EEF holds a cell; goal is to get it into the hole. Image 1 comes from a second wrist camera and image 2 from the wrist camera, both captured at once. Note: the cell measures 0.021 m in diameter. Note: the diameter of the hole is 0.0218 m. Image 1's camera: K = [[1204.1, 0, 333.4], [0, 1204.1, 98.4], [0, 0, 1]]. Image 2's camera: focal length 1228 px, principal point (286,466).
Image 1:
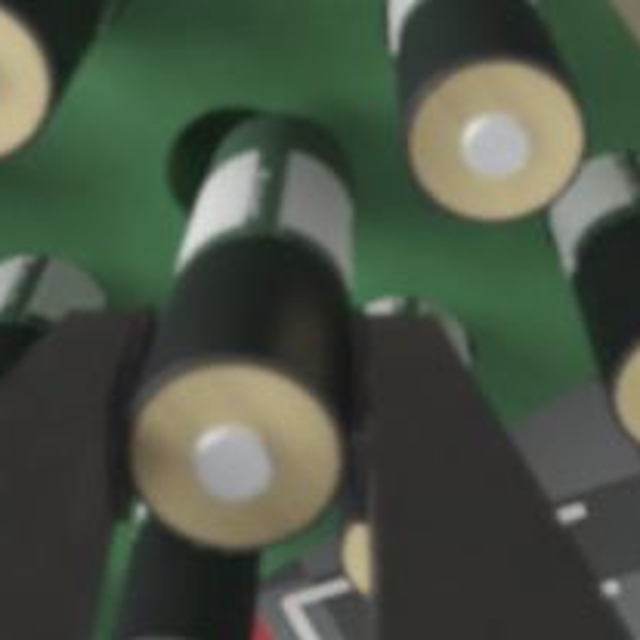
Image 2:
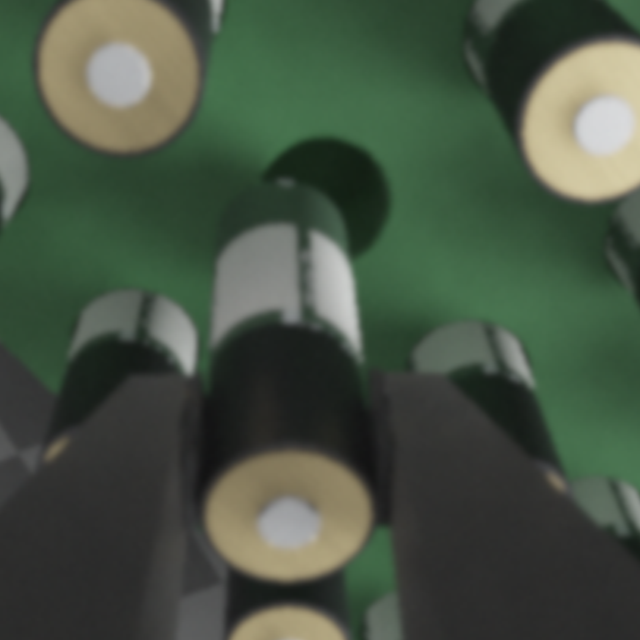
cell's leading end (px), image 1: (282,180)
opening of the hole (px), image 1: (240,174)
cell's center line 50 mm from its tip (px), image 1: (253,349)
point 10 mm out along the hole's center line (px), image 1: (234,204)
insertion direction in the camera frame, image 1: [0.01, -0.38, 0.92]
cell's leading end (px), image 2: (280,240)
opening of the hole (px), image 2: (322,203)
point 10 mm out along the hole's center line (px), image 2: (324,225)
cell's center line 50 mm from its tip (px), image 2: (285,418)
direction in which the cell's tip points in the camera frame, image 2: [-0.02, -0.61, 0.79]
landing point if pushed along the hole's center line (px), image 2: (280,221)
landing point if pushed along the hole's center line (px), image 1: (285,156)

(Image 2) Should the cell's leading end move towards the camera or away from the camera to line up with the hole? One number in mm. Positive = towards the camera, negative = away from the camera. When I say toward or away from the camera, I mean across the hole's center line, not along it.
2.8

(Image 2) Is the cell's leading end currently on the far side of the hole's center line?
yes

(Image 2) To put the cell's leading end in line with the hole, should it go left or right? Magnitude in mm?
right, 7.2 mm

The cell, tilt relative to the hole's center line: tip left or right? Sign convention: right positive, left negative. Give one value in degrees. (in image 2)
0

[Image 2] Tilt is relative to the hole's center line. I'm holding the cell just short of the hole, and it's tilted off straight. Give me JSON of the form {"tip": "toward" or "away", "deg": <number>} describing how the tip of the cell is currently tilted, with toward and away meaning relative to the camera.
{"tip": "toward", "deg": 5}

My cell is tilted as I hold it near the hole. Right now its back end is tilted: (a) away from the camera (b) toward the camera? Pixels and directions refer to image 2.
a
